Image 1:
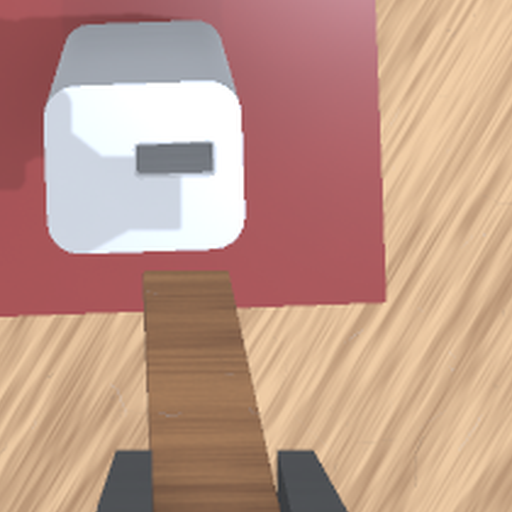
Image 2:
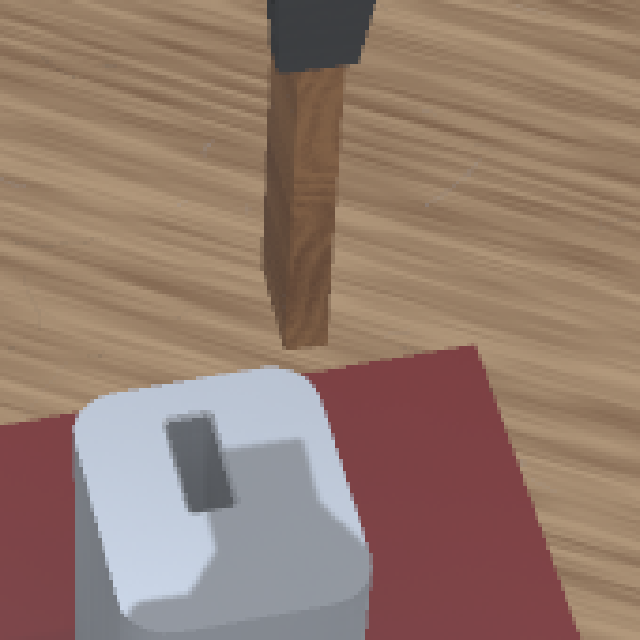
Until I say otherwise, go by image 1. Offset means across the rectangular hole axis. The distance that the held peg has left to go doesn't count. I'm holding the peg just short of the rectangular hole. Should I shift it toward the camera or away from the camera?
I should shift it toward the camera.
